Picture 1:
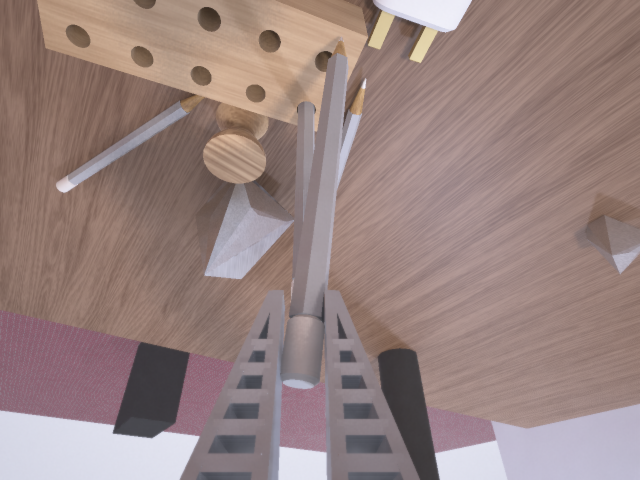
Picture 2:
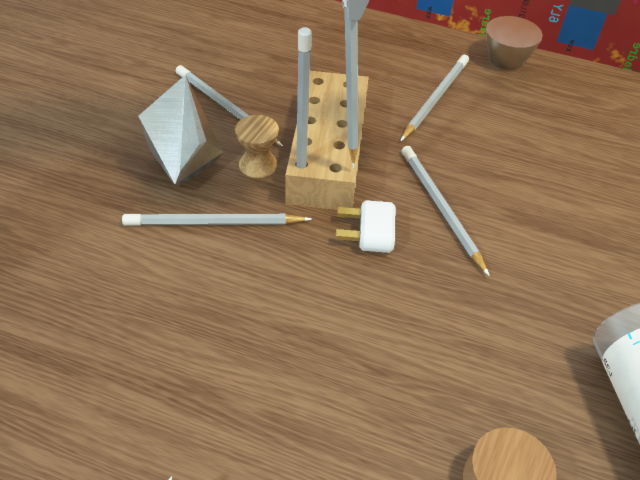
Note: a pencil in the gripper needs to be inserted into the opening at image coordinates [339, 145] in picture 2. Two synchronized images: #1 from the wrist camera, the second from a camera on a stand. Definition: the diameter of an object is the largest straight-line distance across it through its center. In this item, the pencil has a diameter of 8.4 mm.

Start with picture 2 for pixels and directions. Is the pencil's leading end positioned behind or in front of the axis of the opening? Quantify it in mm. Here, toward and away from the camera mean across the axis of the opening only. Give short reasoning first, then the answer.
Picture 2: leading end at (353,167), opening at (339,145)
Picture 1: leading end at (341,37), opening at (269,41)
Let g be the gap along the axis, d the offset away from picture 2's camera, and s the offset to the right in picture 2
s ≈ 12.3 mm
In picture 2 it looks -15.4 mm out along the axis: 0.75 g + 0.66 d - 0.01 s = -15.4
In picture 1 it looks 28.3 mm across the axis (right is positive): -1.0 d + 0.08 s = 28.3
Solving: g = 3.7 mm, d = -27.3 mm
=> 27.3 mm in front

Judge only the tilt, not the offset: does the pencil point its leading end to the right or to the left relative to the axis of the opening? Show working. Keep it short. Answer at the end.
Leading end at (353,167)
50 mm back along its center line: (352,109)
If it were straight, that would be at (359,113)
The difference has a component of 6.9 px to the left
At about 1.48 px/mm, that's 6.9 / 1.48 = 4.7 mm
Its rear end leans asin(4.7 / 50) = 5° that way, so its leading end points to the right
=> Right

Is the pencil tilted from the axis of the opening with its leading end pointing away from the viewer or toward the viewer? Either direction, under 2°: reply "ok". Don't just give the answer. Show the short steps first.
Leading end at (353,167)
50 mm back along its center line: (352,109)
If it were straight, that would be at (359,113)
The difference has a component of 4.0 px away from the viewer
At about 0.94 px/mm, that's 4.0 / 0.94 = 4.3 mm
Its rear end leans asin(4.3 / 50) = 5° that way, so its leading end points toward the viewer
=> Toward

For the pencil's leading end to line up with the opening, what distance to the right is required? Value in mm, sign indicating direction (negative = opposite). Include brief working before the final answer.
Leading end at (353,167), opening at (339,145)
Gap along the axis ≈ 4.0 mm
Pushed straight in, it lands at (353,171)
Its miss has a component of 16.5 px to the right
Scale that way ≈ 1.34 px/mm
Offset = 16.5 / 1.34 = 12.3 mm
=> -12.3
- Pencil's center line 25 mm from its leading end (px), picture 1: (337,71)
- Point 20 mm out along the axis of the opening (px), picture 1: (266,64)
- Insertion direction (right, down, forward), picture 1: [0.00, -0.78, 0.63]
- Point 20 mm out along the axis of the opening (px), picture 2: (340,124)
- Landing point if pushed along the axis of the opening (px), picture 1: (341,33)

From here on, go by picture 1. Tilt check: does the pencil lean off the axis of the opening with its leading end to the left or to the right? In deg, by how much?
6° right

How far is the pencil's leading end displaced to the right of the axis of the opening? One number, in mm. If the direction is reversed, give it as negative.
29.8

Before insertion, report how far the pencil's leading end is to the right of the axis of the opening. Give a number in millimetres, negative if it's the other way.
29.8
